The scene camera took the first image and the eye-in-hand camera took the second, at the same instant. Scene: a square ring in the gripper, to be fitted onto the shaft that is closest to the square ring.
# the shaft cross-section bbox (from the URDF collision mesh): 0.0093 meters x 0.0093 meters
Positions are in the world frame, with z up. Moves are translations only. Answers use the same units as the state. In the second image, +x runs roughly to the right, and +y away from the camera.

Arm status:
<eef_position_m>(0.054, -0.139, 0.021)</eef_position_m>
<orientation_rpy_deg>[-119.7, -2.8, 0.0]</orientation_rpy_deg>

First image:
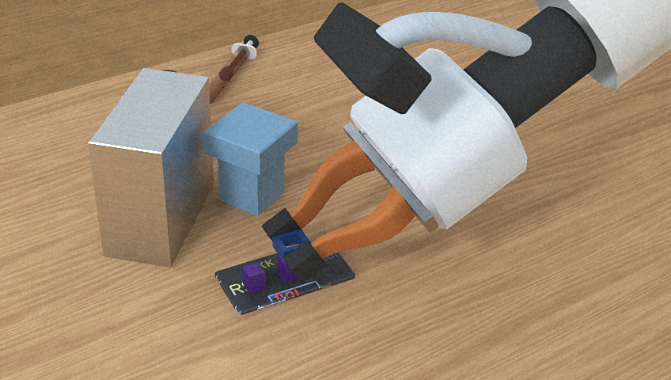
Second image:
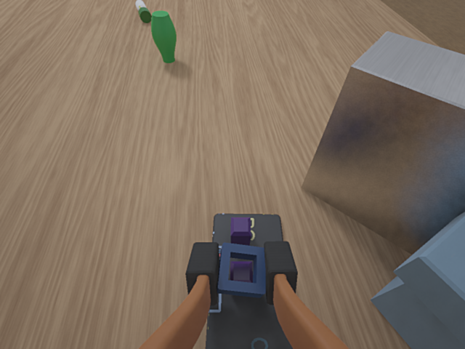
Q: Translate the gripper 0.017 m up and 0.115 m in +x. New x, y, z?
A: (0.169, -0.139, 0.038)
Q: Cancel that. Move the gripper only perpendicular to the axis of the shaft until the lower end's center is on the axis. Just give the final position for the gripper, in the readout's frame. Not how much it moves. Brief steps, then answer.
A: Now at (0.054, -0.139, 0.021)
Move by (0.001, 0.002, 0.000)
x: 0.054 + 0.001 = 0.055
y: -0.139 + 0.002 = -0.137
z: 0.021 + 0.000 = 0.021
Answer: (0.055, -0.137, 0.021)
